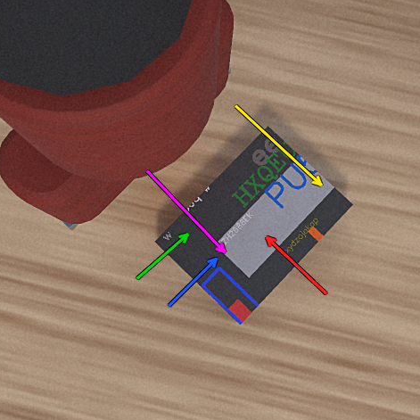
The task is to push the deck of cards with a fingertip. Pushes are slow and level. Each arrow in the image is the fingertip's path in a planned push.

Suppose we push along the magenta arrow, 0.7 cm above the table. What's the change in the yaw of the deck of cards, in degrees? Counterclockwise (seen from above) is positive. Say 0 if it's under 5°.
18
